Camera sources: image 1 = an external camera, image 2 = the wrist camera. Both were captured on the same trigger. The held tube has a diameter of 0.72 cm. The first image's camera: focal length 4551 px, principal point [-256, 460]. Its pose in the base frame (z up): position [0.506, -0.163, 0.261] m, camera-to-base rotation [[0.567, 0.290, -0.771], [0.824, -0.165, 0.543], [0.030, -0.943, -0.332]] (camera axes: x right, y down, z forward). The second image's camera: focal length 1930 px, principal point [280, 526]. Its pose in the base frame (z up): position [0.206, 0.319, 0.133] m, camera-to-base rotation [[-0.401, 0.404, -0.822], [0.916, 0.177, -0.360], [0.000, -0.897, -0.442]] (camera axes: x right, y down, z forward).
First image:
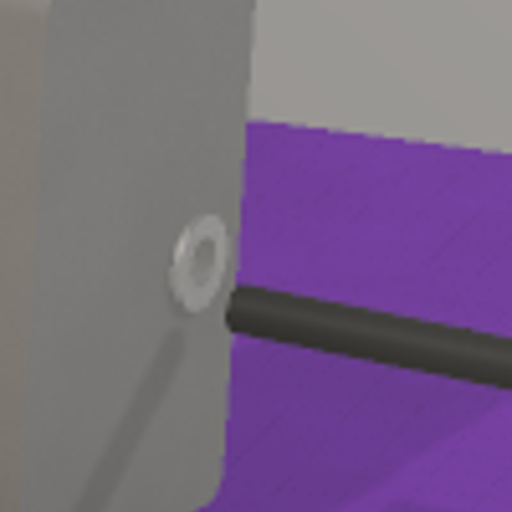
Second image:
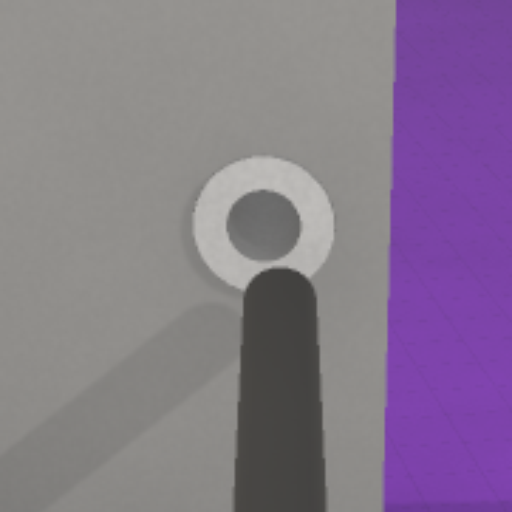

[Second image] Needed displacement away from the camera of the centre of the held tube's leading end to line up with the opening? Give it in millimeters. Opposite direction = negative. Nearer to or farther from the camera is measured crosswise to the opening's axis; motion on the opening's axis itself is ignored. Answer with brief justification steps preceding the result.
The second image: tip at [280, 302], opening at [263, 226]
The first image: tip at [237, 308], opening at [203, 263]
Let g be the gap along the axis, d the offset away from the second image's camera, and s the offset to the right in the second image
s ≈ 2.7 mm
In the second image it looks 6.9 mm out along the axis: 0.3 g + 0.95 d - 0.02 s = 6.9
In the first image it looks 6.0 mm out along the axis: 0.89 g + 0.08 d + 0.44 s = 6.0
Solving: g = 4.9 mm, d = 5.8 mm
=> -5.8
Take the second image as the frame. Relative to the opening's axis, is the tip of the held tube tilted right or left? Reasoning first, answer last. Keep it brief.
Tip at [280, 302]
30 mm back along its center line: [280, 423]
If it were straight, that would be at [264, 422]
The difference has a component of 15.9 px right
At about 11.9 px/mm, that's 15.9 / 11.9 = 1.3 mm
Its rear end leans asin(1.3 / 30) = 2° that way, so its tip points left
=> Left
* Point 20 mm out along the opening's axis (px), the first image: [329, 290]
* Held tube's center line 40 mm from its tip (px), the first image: [500, 361]
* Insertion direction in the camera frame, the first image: [-0.82, -0.21, 0.52]
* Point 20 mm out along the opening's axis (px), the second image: [252, 293]
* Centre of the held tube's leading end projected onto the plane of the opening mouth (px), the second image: [282, 285]
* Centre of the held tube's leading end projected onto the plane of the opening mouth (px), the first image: [206, 301]
